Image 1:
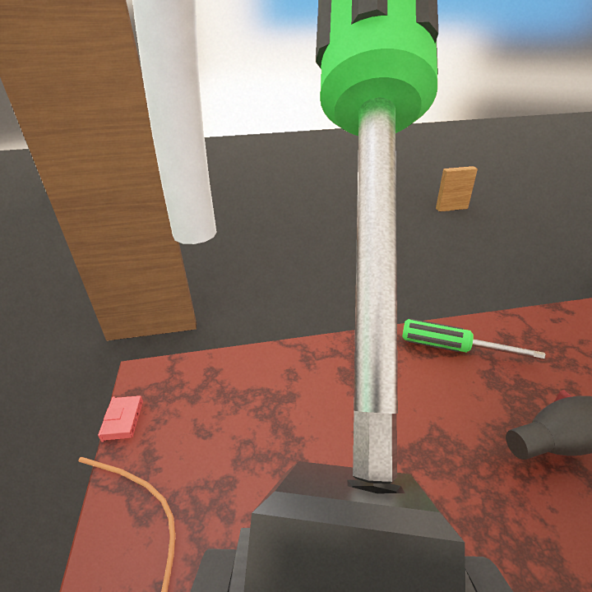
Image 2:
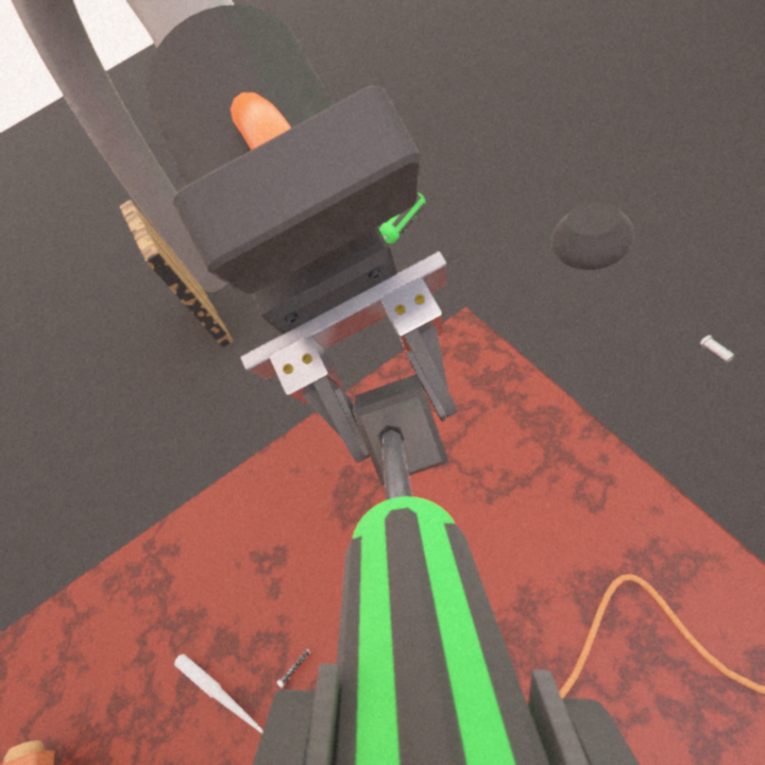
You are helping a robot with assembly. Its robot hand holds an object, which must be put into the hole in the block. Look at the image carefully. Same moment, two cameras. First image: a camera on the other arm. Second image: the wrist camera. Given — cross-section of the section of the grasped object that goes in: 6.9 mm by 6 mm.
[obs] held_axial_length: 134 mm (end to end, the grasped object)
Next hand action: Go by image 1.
Roll the object 18.6 degrees anticlockwise, as seen from its back end. Then guide it straight in.
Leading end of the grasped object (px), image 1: (375, 479)
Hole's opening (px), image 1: (374, 486)
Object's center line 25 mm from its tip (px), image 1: (375, 319)
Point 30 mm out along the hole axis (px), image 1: (381, 295)
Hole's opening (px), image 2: (391, 437)
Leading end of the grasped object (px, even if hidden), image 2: (391, 439)
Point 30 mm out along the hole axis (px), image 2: (392, 472)
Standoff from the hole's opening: 1 mm
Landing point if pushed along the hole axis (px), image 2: (391, 438)
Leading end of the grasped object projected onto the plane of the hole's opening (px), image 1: (374, 485)
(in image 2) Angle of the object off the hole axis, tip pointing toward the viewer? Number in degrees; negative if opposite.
-0.3
